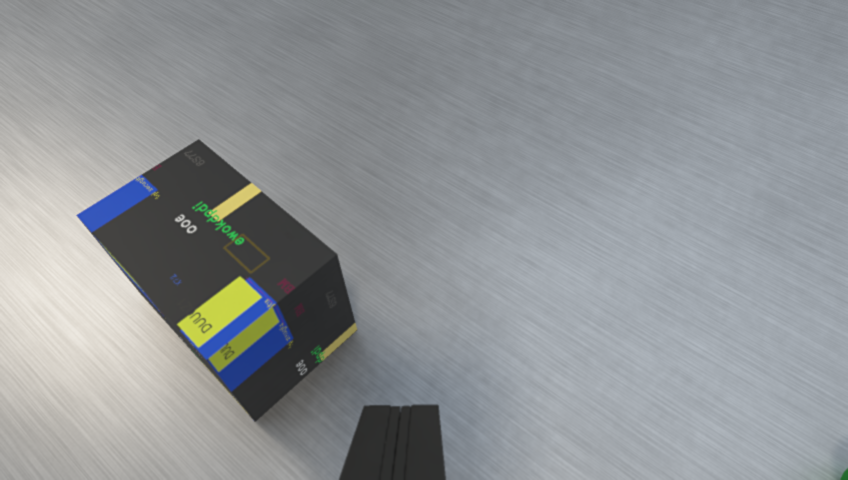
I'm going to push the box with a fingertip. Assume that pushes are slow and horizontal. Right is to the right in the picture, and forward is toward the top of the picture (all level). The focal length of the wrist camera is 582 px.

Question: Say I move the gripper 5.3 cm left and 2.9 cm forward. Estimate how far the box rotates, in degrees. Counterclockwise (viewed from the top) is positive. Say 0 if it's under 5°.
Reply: -19
